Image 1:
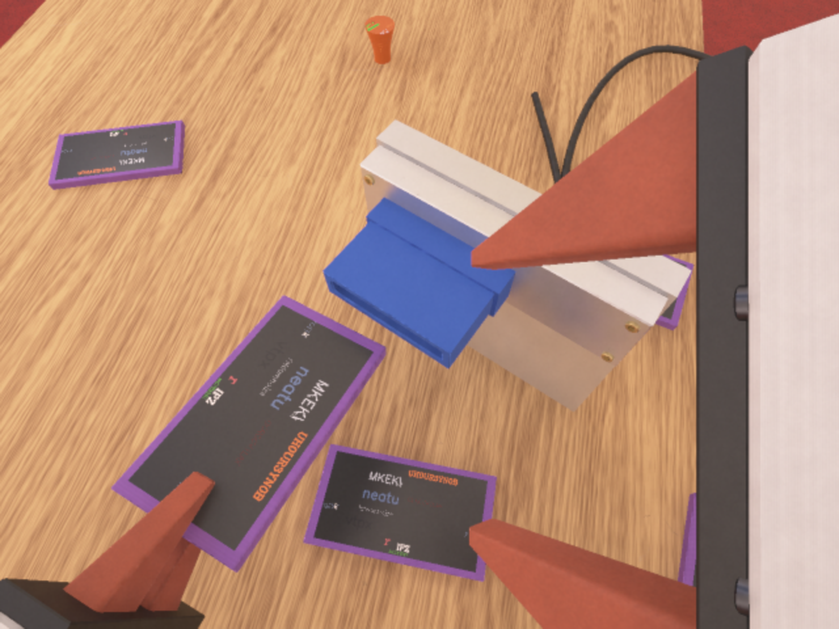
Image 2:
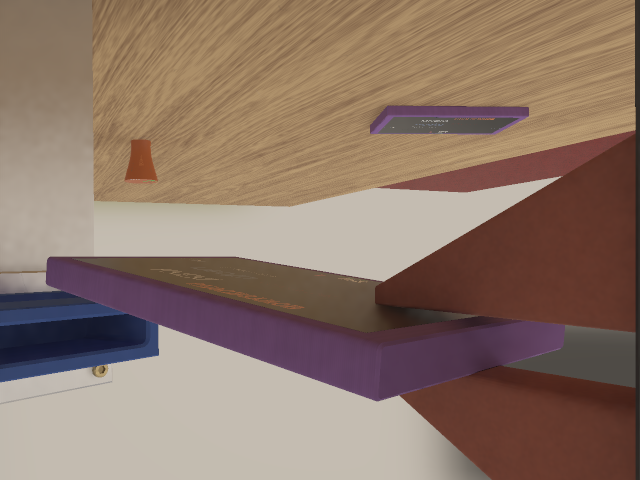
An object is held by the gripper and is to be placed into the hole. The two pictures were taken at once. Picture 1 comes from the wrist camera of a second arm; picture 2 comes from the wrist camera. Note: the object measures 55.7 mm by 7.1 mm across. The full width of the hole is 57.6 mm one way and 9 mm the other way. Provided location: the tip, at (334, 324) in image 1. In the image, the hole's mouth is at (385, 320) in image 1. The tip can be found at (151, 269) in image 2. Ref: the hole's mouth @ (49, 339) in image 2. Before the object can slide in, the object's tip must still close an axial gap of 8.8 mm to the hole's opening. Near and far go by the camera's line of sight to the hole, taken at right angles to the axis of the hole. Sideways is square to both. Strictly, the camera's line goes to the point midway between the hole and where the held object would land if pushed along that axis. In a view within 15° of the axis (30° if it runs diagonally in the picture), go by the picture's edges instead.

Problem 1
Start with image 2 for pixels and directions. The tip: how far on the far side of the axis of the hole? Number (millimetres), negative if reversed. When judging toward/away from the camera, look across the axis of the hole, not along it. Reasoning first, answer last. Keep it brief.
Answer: Image 2: tip at (151, 269), hole at (49, 339)
Image 1: tip at (334, 324), hole at (385, 320)
Let g be the gap along the axis, d the offset away from image 2's camera, and s the offset downward in image 2
s ≈ -19.0 mm
In image 2 it looks 21.5 mm out along the axis: 0.47 g + 0.88 d + 0.11 s = 21.5
In image 1 it looks 16.1 mm out along the axis: 0.95 g + 0.08 d - 0.31 s = 16.1
Solving: g = 8.9 mm, d = 22.1 mm
Answer: 22.1

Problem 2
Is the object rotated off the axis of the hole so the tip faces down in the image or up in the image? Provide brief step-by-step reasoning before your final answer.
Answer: Tip at (151, 269)
50 mm back along its center line: (272, 296)
If it were straight, that would be at (292, 265)
The difference has a component of 33.0 px down in the image
At about 4.64 px/mm, that's 33.0 / 4.64 = 7.1 mm
Its rear end leans asin(7.1 / 50) = 8° that way, so its tip points up in the image
Answer: up

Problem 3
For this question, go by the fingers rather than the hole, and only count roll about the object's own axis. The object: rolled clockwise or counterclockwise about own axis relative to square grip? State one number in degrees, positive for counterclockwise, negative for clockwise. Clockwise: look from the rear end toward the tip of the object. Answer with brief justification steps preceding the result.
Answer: Across its tip, its midline runs from (151, 280) to (152, 257)
Square in the fingers, that would run from (151, 280) to (152, 257)
So it's rolled about 0°
Answer: 0

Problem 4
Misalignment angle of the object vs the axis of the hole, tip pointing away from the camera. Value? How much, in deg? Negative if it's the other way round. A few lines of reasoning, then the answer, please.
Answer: If it were straight, the object would be seen about 36° from end-on
It's seen about 30° from end-on
Its rear end leans 36 - 30 = 6° towards the camera, so its tip points away from the camera
Answer: 6

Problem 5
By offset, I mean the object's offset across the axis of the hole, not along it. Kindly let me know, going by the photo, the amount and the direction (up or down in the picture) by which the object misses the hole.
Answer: Up, 19.0 mm

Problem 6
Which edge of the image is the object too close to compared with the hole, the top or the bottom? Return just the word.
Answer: top

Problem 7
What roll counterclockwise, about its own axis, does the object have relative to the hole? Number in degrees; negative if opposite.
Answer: 0

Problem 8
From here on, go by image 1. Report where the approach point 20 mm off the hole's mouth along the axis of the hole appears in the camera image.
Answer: (355, 356)

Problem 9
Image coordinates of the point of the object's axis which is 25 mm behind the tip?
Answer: (301, 365)

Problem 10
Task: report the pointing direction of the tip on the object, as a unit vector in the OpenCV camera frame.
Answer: [0.47, -0.71, 0.52]

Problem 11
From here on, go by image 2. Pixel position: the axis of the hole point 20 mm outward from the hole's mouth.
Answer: (94, 344)

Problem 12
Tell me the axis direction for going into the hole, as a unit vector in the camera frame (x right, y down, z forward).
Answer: [-0.80, 0.05, 0.60]

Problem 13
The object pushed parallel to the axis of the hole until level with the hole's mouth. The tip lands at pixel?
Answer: (132, 269)

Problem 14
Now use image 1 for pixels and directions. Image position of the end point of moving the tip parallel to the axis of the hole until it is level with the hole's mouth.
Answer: (346, 310)
